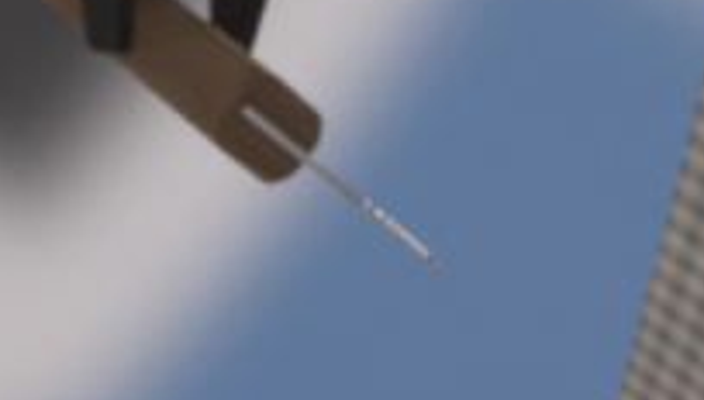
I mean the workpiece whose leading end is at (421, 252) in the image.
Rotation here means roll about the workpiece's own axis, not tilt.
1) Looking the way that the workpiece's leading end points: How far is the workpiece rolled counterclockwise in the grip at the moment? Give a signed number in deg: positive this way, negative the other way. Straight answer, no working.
24
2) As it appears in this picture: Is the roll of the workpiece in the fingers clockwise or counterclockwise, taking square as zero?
Clockwise
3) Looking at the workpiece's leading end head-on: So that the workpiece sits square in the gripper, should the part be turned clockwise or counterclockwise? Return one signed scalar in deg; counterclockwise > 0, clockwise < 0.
24
